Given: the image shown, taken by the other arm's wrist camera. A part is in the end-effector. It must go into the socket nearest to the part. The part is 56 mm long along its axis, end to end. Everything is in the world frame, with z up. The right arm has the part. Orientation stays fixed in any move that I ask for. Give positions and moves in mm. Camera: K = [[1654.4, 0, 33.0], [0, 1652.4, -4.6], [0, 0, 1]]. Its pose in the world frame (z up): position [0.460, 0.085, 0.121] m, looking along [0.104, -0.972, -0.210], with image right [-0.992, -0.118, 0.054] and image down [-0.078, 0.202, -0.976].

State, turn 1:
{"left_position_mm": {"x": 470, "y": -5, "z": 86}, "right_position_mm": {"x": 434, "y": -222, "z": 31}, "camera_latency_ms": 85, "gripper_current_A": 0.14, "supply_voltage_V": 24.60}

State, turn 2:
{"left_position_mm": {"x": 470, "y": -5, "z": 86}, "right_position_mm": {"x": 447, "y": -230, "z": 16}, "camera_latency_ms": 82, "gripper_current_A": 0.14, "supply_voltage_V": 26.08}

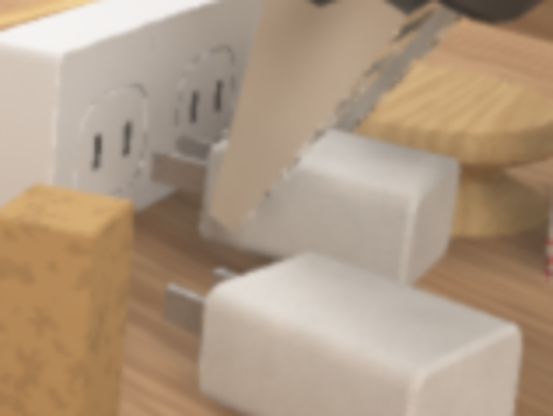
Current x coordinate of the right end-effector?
447 mm
